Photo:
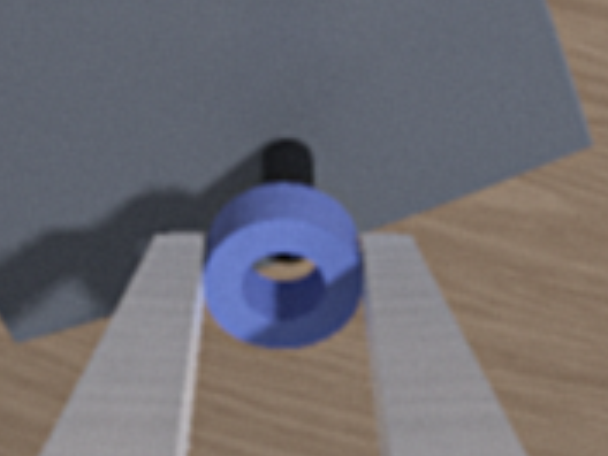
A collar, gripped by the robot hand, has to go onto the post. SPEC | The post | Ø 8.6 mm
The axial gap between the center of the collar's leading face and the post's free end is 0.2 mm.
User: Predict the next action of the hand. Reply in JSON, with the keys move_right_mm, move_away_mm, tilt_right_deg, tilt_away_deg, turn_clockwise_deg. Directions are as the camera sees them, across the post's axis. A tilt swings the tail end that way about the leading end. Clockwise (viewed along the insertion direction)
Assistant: {"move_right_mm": 0.7, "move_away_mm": -0.2, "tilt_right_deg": 0, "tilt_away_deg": 0, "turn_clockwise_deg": 0}
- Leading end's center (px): [283, 247]
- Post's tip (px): [287, 246]
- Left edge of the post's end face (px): [270, 246]
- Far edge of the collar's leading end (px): [283, 308]
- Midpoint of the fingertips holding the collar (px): [283, 250]
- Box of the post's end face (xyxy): [270, 231, 305, 260]
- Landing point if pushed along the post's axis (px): [283, 247]
